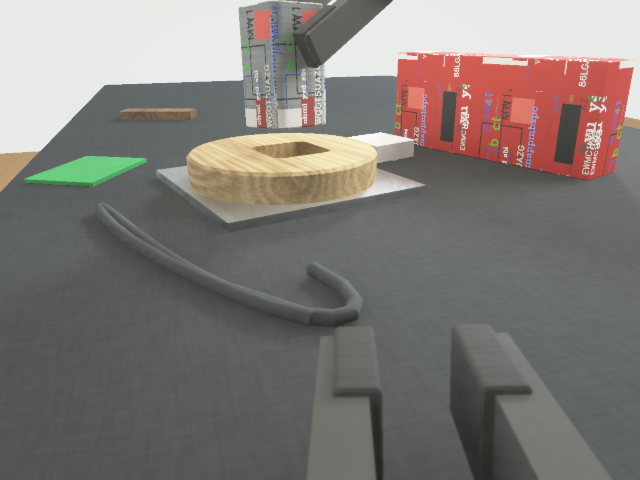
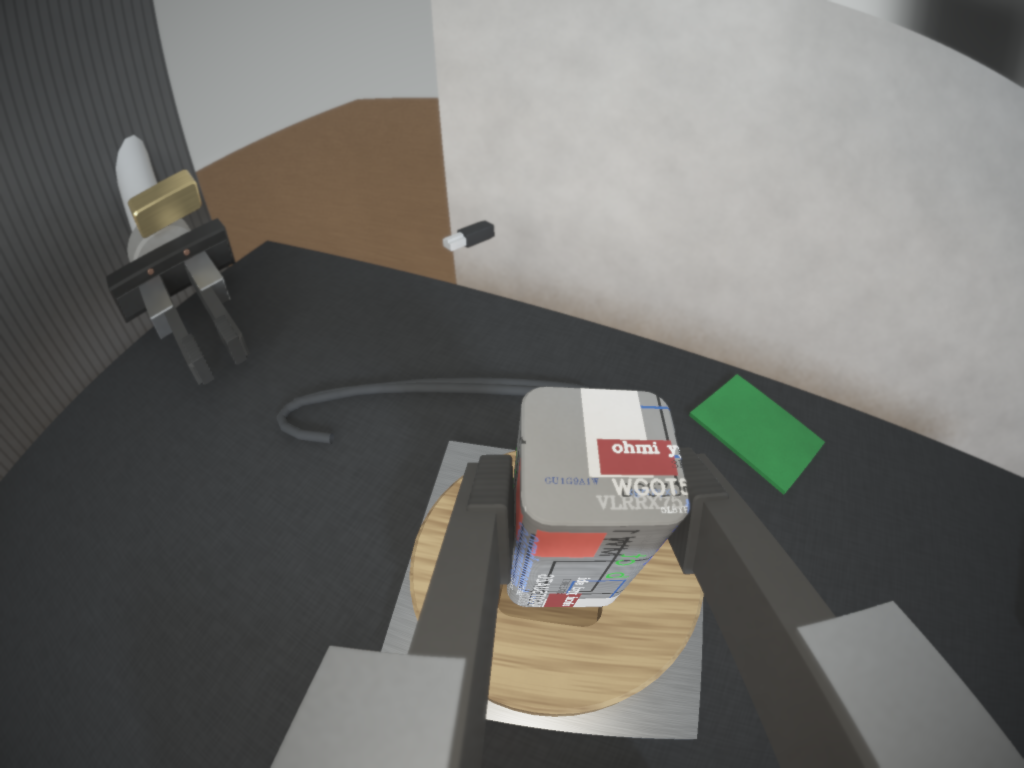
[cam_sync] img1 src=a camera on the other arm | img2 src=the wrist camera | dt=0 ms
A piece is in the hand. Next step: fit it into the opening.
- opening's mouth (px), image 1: x=290, y=149
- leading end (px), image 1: x=286, y=125
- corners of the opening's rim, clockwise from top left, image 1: x=248, y=147, x=302, y=140, x=334, y=151, x=276, y=159
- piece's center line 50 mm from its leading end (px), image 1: x=281, y=37
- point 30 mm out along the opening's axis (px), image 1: x=289, y=98
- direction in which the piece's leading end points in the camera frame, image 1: [0.03, 0.96, 0.28]
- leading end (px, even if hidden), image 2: x=562, y=555
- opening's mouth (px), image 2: x=554, y=573
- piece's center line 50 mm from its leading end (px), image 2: x=590, y=485
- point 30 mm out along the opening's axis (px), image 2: x=559, y=540
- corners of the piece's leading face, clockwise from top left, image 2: x=510, y=508, x=608, y=510, x=617, y=604, x=508, y=604
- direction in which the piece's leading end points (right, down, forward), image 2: [-0.06, 0.67, 0.74]
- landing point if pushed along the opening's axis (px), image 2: x=559, y=570
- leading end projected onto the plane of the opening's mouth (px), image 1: x=286, y=149
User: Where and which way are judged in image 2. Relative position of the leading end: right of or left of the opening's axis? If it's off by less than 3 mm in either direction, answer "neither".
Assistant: neither
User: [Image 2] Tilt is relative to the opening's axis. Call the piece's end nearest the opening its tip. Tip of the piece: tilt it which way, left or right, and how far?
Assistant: 5° to the right
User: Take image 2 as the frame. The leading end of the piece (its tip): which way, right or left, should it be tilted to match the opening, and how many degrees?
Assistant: Right, 5°
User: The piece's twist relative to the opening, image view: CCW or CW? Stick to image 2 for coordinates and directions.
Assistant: CCW
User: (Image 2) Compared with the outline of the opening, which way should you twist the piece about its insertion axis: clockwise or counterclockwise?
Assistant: Twist it clockwise.
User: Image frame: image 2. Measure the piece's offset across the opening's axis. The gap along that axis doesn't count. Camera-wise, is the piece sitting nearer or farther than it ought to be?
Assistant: farther
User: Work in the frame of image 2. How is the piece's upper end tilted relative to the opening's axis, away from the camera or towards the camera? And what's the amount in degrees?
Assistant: towards, 1°
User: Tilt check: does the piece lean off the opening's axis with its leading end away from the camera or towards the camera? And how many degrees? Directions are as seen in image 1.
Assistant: towards, 5°
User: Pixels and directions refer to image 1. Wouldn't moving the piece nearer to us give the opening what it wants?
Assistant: Yes
